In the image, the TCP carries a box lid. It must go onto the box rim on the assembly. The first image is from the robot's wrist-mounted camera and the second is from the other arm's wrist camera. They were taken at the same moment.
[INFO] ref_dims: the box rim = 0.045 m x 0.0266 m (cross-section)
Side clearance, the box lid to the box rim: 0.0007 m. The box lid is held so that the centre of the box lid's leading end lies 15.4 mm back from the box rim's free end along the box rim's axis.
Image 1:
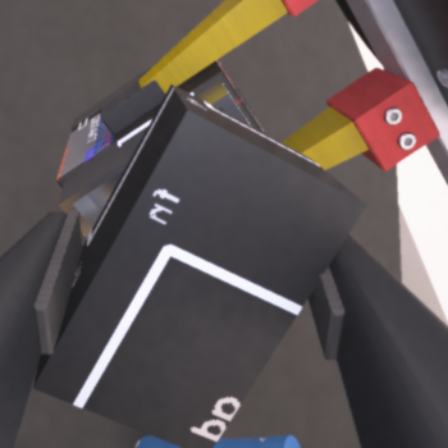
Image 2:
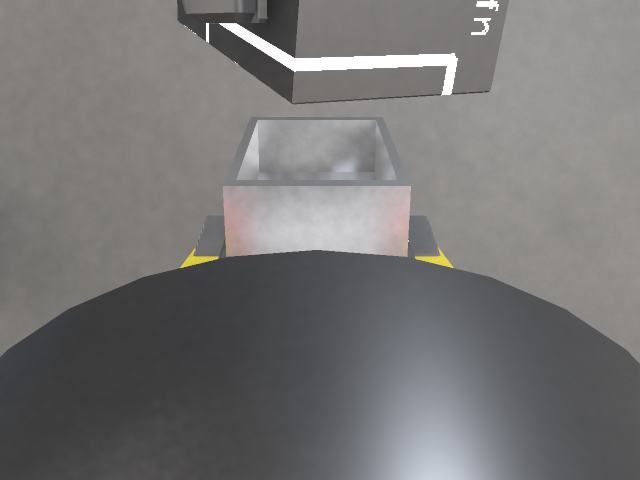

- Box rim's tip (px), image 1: [175, 195]
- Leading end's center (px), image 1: [180, 231]
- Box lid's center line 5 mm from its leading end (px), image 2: [318, 22]
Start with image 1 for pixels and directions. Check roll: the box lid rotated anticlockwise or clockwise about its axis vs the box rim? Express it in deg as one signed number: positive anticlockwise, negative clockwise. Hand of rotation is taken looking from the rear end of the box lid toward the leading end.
27
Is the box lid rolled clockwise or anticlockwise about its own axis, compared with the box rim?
Anticlockwise
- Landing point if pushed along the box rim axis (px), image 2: [316, 145]
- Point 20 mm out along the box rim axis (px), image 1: [181, 242]
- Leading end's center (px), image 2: [316, 53]
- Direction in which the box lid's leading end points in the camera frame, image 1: [-0.09, -0.23, 0.97]
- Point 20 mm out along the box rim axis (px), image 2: [316, 23]
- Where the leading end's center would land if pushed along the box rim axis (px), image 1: [175, 195]
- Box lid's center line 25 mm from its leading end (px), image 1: [197, 294]
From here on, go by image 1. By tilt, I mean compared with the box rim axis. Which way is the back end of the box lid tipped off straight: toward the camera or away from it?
The back end is tipped toward the camera.
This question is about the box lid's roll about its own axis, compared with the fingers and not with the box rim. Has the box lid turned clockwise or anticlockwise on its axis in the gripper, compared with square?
Clockwise
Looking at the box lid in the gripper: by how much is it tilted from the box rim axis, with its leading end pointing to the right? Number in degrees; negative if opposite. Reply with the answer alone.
-3
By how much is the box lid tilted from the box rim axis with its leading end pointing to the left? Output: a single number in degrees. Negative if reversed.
3
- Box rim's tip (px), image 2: [316, 145]
